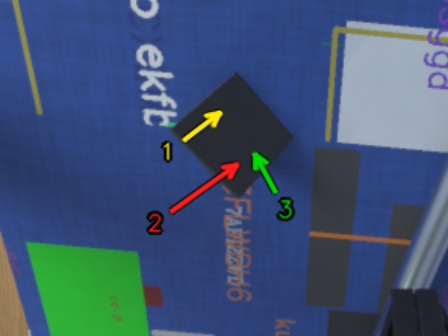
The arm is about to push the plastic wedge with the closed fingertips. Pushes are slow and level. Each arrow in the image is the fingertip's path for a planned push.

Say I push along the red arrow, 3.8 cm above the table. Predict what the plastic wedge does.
It slides, and turns counterclockwise by about 30° (seen from above).
